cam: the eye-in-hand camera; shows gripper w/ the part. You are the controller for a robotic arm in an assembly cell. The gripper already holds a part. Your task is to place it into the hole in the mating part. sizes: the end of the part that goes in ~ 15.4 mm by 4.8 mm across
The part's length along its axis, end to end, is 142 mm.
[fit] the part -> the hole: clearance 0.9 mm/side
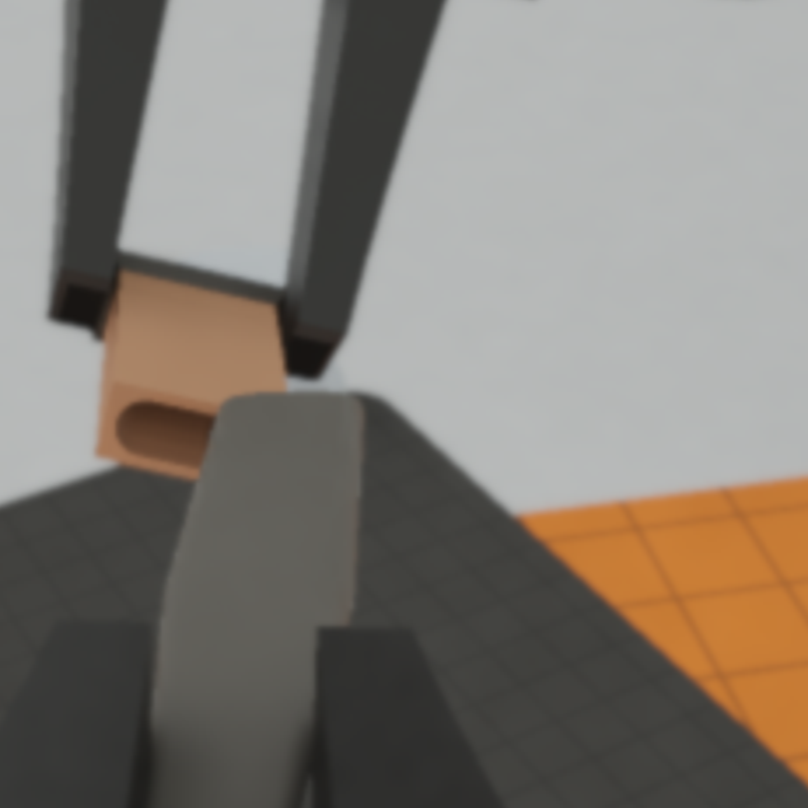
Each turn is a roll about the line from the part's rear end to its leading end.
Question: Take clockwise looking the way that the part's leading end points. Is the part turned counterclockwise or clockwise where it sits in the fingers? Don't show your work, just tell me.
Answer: Counterclockwise

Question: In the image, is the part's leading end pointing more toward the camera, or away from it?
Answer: Away
